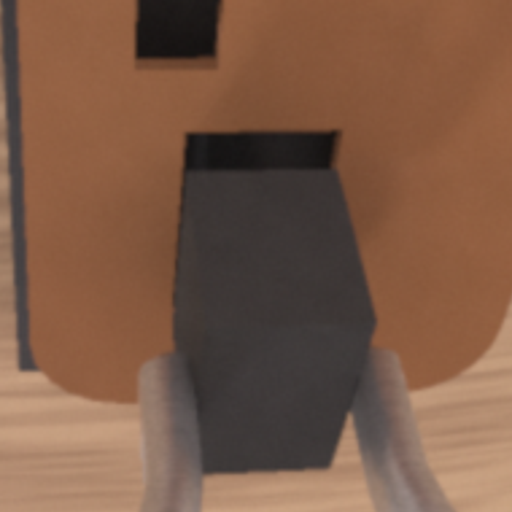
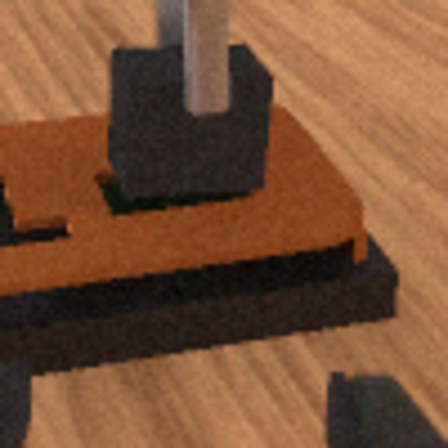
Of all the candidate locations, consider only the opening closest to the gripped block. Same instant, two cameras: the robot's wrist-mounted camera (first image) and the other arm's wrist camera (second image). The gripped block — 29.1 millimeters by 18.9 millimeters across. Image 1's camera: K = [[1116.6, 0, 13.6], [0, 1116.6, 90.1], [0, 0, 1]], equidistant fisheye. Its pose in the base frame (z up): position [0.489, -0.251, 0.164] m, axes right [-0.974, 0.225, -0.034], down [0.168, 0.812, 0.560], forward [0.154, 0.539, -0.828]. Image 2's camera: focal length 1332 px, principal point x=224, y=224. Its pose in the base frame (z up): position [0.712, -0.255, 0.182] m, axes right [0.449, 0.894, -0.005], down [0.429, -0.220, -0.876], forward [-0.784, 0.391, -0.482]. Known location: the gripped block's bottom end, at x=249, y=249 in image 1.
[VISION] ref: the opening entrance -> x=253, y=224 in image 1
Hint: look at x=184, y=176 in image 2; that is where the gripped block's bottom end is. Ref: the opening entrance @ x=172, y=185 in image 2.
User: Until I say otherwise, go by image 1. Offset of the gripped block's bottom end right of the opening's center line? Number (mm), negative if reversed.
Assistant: -1.1
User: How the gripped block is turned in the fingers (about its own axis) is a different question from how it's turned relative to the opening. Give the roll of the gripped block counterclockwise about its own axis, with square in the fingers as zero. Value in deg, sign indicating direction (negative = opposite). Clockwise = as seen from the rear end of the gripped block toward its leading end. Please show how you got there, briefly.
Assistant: Across its leading end, its midline runs from x=183, y=250 to x=315, y=247
Square in the fingers, that would run from x=183, y=250 to x=315, y=247
So it's rolled about 0°
Answer: 0
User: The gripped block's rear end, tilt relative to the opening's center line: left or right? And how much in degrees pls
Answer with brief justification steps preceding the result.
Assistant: Leading end at x=249, y=249
20 mm back along its center line: x=269, y=370
If it were straight, that would be at x=270, y=362
The difference has a component of 2.9 px left
At about 8.45 px/mm, that's 2.9 / 8.45 = 0.3 mm
Its rear end leans asin(0.3 / 20) = 1° that way, so its leading end points right
Answer: 1° left
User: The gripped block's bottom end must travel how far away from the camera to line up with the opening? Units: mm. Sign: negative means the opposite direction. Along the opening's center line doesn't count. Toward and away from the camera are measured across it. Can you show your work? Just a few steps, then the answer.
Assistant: Image 1: leading end at x=249, y=249, opening at x=253, y=224
Image 2: leading end at x=184, y=176, opening at x=172, y=185
Let g be the gap along the axis, d the offset away from image 1's camera, and s the offset to the right in image 1
s ≈ -1.1 mm
In image 1 it looks 3.1 mm out along the axis: 0.67 g + 0.74 d = 3.1
In image 2 it looks 2.5 mm across the axis (right is positive): 0.89 d - 0.45 s = 2.5
Solving: g = 2.1 mm, d = 2.3 mm
Answer: -2.3
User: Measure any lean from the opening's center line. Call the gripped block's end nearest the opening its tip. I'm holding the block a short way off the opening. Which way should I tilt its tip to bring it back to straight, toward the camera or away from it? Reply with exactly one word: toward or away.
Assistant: away
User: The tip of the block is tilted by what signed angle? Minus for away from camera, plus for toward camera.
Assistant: +4°
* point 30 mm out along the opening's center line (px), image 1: x=287, y=399
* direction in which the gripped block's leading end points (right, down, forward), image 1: [0.03, -0.62, 0.78]
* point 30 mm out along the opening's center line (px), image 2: x=169, y=52
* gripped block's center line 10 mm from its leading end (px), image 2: x=187, y=132
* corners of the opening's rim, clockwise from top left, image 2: x=93, y=174, x=228, y=157, x=254, y=197, x=111, y=216
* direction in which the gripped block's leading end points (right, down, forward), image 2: [-0.07, 0.88, 0.46]
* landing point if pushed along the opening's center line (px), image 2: x=184, y=185
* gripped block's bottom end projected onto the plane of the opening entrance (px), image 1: x=247, y=238
